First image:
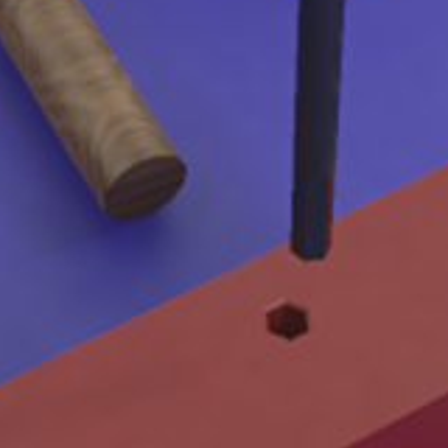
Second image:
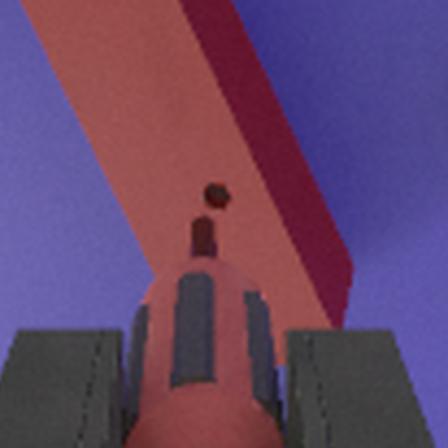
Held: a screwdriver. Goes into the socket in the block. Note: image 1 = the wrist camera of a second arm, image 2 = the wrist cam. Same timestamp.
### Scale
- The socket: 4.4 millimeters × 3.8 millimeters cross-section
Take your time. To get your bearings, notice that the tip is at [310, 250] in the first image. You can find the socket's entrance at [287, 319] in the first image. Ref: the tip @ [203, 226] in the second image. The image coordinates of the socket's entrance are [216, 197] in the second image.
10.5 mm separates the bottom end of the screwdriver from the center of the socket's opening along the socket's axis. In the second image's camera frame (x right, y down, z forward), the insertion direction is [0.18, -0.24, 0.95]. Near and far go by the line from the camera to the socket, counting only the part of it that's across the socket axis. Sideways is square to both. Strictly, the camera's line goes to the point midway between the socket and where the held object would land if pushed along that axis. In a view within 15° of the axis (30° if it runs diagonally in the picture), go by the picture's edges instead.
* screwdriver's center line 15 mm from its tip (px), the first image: [316, 120]
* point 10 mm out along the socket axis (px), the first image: [301, 255]
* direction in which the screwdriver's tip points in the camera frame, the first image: [0.09, 0.71, 0.70]
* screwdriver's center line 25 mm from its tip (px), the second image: [203, 286]
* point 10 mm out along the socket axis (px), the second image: [204, 220]
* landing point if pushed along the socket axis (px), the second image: [216, 202]
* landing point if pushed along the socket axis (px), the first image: [295, 318]
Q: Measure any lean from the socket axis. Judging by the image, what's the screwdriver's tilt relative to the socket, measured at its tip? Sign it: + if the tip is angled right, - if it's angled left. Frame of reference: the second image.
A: -8°
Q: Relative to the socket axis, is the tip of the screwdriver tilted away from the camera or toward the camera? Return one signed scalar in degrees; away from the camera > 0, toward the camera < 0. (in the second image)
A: 8
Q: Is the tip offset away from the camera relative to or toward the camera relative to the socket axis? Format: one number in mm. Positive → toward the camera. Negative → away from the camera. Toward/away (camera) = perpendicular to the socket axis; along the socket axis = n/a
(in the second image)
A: -1
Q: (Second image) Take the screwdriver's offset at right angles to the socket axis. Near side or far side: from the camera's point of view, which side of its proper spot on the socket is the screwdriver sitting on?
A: Far side
